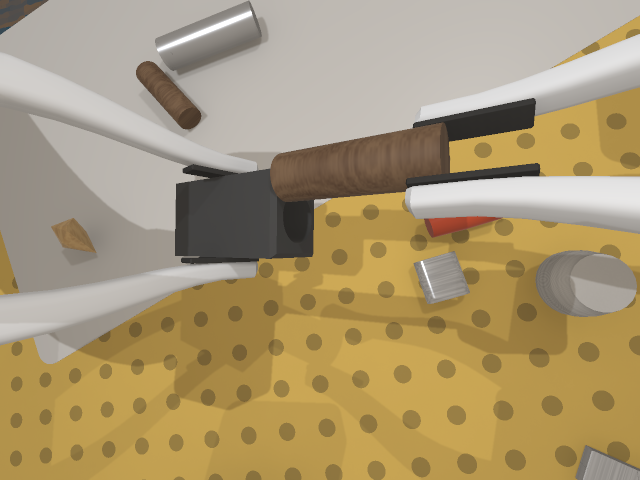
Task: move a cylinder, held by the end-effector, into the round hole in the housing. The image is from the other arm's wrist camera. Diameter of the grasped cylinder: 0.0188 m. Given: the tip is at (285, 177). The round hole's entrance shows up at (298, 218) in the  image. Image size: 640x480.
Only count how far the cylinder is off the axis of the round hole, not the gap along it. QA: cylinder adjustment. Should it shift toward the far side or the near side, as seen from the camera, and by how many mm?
Far side, 6.0 mm
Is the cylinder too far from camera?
No
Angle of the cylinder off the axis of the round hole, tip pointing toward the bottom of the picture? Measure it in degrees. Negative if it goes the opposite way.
0.0
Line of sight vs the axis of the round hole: 55.6°
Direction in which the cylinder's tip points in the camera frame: [-0.86, 0.01, 0.51]
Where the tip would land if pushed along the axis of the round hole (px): (285, 177)
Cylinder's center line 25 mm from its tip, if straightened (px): (343, 169)
